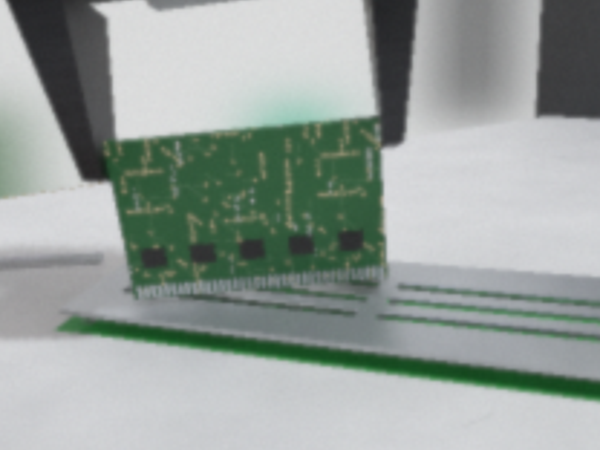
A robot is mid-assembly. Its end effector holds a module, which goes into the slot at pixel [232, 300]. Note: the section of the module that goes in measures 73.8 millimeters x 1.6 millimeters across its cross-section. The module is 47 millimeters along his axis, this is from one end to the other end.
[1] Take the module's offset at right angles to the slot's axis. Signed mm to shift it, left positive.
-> 8.5 mm

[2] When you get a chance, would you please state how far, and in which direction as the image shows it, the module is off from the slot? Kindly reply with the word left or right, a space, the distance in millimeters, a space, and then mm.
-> right 8.5 mm

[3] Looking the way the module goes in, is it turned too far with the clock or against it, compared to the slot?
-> Against it
